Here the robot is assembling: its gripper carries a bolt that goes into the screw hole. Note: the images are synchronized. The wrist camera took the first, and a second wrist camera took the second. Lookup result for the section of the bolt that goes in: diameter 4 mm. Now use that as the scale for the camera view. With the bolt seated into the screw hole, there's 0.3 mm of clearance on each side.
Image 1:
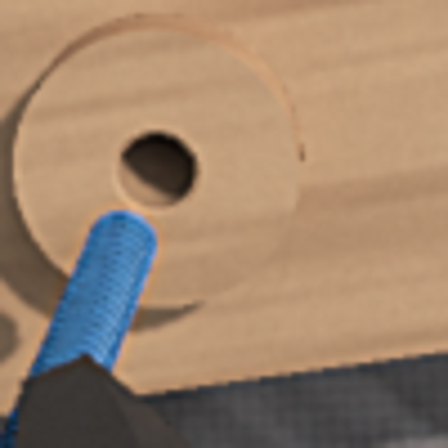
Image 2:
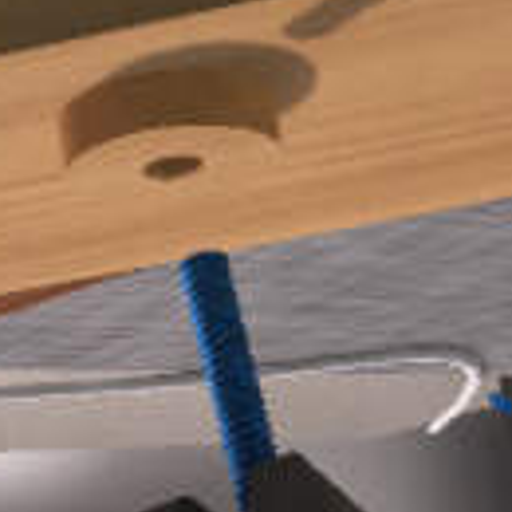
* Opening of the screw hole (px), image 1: [155, 173]
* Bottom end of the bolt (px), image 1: [124, 239]
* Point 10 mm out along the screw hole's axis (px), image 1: [140, 230]
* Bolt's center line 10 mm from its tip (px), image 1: [86, 332]
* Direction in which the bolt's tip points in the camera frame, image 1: [0.17, -0.57, 0.81]
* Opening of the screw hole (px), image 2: [175, 168]
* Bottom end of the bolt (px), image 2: [203, 260]
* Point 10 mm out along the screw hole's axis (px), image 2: [193, 293]
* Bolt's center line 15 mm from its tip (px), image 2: [249, 443]
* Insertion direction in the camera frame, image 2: [-0.15, -0.99, 0.06]
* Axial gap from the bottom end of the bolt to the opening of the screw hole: 7.9 mm
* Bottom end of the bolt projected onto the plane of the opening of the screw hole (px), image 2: [188, 160]
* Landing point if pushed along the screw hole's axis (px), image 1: [137, 194]

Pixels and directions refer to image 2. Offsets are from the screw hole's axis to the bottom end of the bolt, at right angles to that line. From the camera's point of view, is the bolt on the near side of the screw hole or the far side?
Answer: The near side.

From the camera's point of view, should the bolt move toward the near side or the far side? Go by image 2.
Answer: Toward the far side.

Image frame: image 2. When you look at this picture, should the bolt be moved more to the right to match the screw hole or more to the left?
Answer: left

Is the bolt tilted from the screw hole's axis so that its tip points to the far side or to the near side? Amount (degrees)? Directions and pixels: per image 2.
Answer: Far side, 9°

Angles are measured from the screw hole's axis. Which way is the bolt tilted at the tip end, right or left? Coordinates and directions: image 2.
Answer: Left

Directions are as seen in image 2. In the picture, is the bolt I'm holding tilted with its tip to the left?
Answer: Yes
